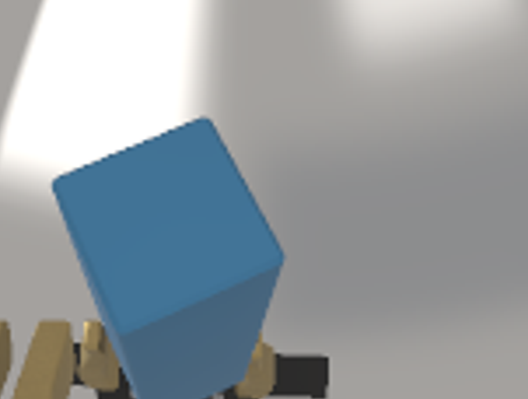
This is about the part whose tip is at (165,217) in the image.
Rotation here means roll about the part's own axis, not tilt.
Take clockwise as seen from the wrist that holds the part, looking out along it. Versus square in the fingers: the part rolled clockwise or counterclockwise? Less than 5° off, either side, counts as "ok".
clockwise
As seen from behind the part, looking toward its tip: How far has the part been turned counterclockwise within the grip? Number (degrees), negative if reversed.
-28
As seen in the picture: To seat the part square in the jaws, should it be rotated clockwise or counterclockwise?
clockwise
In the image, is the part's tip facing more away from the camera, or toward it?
toward
